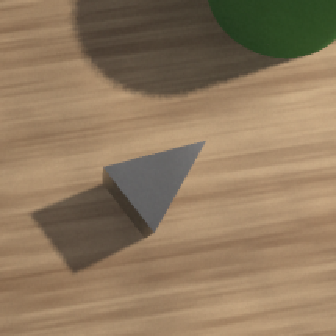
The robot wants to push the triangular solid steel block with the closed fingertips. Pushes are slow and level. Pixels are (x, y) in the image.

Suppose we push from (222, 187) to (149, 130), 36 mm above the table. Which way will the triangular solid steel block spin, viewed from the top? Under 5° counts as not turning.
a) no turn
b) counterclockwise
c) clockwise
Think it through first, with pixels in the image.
In the image, it goes mostly left.
The center of mass is at (149, 187). Projected to the push's height, it's at (153, 181).
The push's line passes above the center of mass.
Pushing left, above the center of mass, turns it counterclockwise.
Answer: b
